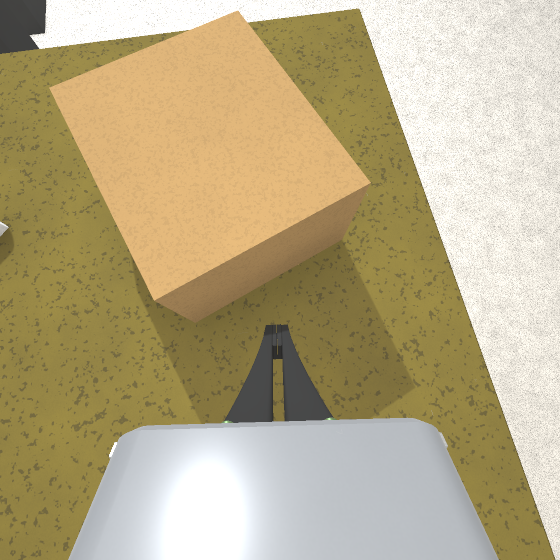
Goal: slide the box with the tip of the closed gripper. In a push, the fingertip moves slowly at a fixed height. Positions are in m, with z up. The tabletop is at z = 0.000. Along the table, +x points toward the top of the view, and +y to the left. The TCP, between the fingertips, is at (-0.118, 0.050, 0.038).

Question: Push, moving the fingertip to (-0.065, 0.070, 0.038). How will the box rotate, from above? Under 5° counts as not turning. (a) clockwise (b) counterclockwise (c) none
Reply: c
